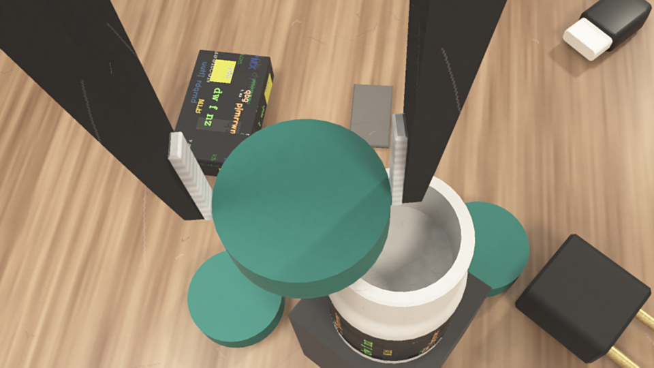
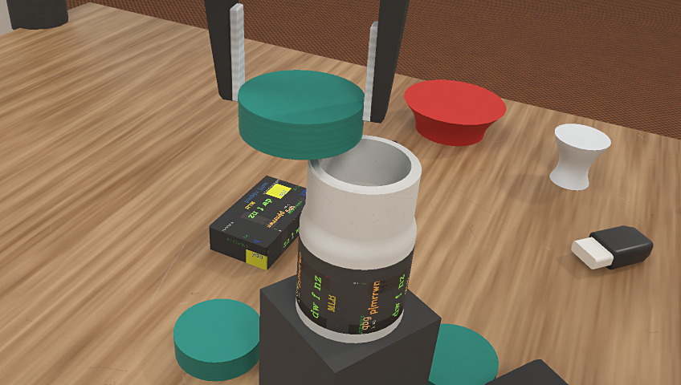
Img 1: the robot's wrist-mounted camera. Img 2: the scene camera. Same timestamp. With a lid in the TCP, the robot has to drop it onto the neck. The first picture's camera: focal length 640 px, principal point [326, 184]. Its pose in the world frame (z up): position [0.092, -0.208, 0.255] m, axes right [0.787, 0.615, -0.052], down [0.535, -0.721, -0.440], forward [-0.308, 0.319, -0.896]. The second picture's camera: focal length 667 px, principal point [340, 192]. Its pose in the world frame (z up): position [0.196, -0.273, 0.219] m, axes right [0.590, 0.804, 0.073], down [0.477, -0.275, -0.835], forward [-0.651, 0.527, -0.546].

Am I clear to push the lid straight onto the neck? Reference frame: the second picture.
No. Move the lid 20.0 mm right and 7.1 mm toward the camera. Then guide it straight on.
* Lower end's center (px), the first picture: [305, 217]
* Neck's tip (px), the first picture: [399, 232]
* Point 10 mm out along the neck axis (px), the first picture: [401, 215]
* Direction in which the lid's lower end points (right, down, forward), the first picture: [0.07, 0.44, 0.90]
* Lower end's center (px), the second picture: [301, 129]
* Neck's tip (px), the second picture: [364, 161]
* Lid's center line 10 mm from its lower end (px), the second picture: [302, 99]
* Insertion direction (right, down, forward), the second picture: [-0.07, 0.83, 0.55]
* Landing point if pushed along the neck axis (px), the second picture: [300, 144]
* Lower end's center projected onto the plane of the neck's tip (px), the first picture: [307, 226]
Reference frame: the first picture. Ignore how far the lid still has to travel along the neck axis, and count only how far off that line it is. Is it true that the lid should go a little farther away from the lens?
No
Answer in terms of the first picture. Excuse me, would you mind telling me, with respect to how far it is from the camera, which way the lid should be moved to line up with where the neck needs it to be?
Nearer the camera
